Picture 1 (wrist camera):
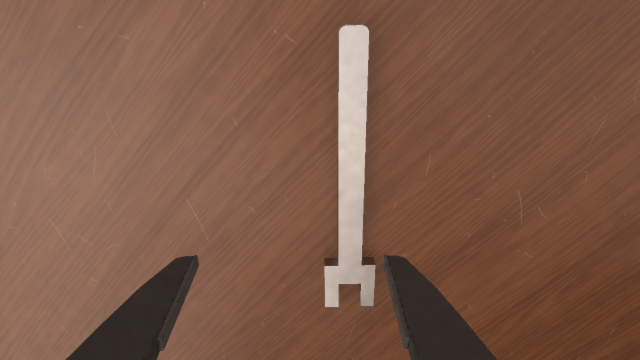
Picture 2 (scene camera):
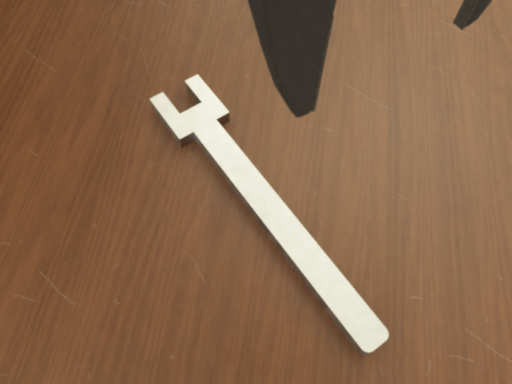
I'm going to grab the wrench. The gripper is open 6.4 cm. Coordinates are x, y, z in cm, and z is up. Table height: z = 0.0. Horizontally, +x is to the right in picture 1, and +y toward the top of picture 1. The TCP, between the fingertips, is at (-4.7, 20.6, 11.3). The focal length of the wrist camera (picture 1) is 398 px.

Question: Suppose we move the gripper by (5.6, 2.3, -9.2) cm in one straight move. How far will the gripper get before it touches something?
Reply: All the way

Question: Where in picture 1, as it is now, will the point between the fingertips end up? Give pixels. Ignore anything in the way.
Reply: (402, 119)

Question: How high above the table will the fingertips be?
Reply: 2.1 cm

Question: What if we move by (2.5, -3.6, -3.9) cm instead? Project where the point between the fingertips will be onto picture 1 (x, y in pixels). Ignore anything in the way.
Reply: (349, 271)

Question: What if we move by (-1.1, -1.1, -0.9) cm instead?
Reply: (263, 268)

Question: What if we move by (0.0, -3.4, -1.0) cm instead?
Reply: (294, 313)

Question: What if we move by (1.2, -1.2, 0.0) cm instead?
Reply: (325, 285)
